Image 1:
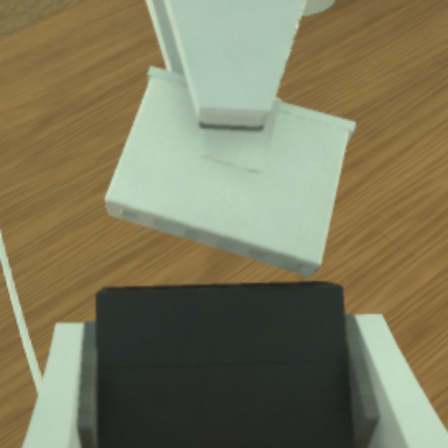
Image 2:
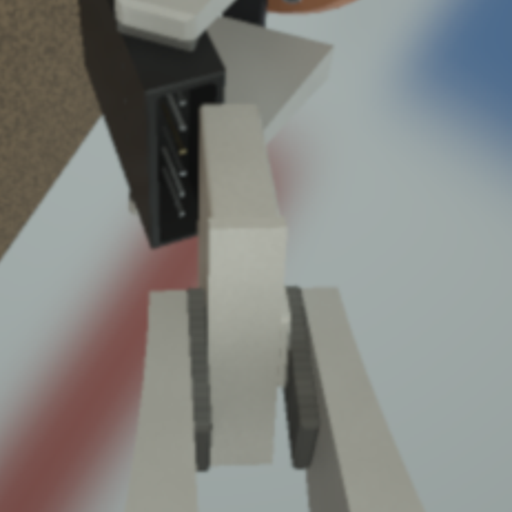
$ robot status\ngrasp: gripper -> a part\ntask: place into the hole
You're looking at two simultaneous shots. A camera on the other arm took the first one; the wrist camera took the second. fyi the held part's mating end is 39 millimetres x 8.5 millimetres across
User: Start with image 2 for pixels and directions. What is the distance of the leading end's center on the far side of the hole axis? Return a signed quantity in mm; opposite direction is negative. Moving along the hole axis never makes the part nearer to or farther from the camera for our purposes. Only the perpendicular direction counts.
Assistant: 2.3

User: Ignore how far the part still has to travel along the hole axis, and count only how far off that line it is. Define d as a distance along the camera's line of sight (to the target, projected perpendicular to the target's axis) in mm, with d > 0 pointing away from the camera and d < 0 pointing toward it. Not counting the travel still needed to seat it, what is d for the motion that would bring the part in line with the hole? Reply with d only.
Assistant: -2.3

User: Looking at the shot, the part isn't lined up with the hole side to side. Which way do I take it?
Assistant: Left

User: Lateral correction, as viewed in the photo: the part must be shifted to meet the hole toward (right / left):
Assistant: Left

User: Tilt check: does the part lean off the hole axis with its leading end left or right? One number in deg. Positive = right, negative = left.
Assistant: 11

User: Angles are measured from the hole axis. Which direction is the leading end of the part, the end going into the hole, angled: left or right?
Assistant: right

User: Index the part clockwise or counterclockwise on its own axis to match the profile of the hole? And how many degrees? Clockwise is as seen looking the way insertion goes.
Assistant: counterclockwise, 3 degrees

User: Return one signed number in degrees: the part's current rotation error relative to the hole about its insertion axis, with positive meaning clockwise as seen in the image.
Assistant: 3

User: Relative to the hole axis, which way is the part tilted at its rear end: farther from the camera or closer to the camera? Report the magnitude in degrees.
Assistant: closer, 23 degrees

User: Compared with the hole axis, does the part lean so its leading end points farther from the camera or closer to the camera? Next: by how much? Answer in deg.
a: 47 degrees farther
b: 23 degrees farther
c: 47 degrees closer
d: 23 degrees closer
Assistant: b
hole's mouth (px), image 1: (216, 285)
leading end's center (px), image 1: (208, 238)
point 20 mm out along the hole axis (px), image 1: (212, 174)
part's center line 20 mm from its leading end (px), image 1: (237, 141)
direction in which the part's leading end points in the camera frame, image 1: [-0.30, 0.84, -0.46]
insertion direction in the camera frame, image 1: [0.03, 0.98, -0.19]
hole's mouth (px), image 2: (185, 170)
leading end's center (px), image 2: (226, 211)
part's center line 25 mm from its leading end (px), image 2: (241, 335)
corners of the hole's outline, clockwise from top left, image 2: (155, 97), (217, 81), (209, 229), (159, 244)
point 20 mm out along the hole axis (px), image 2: (231, 280)
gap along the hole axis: 8.3 mm
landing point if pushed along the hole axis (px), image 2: (207, 169)
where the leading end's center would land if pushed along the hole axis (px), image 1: (210, 287)
